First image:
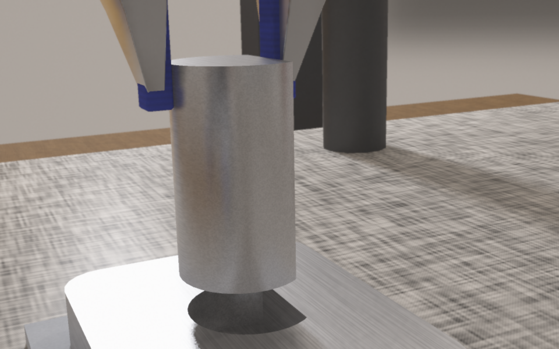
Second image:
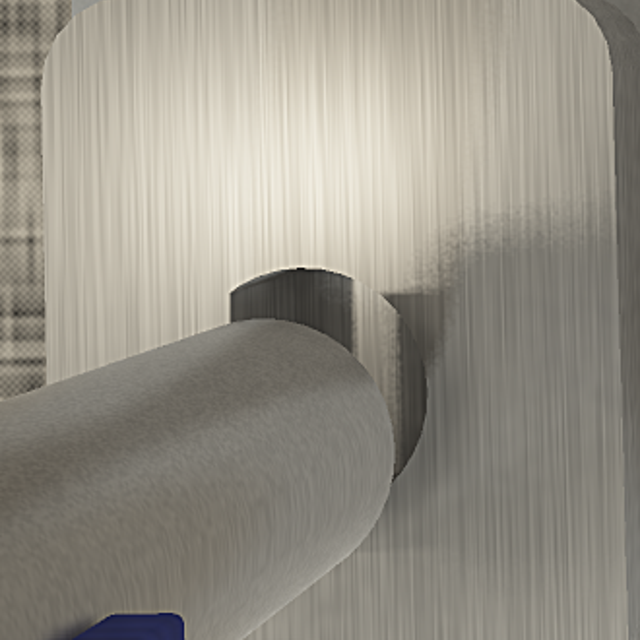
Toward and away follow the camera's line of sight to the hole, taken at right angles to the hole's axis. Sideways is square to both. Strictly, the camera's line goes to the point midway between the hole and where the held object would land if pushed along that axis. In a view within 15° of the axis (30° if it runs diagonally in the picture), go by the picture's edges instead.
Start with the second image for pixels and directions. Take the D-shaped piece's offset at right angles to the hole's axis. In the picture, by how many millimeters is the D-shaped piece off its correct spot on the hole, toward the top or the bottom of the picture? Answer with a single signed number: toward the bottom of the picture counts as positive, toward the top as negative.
+4.1 mm
